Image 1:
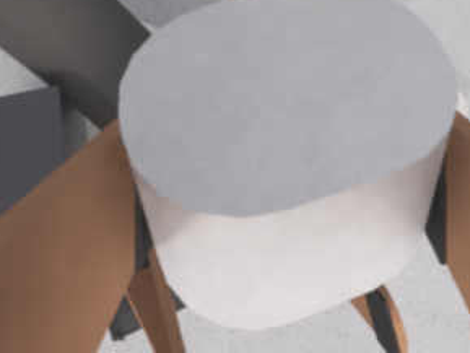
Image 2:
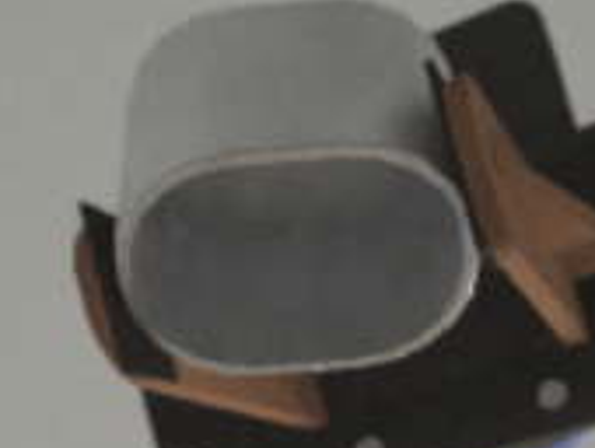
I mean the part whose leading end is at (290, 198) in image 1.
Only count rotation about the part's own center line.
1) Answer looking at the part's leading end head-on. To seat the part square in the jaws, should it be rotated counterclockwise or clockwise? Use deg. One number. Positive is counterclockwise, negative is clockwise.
19.2
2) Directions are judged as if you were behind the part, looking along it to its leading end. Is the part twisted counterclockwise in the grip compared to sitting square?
Yes
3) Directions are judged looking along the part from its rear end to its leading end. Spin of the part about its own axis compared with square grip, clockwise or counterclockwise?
Counterclockwise
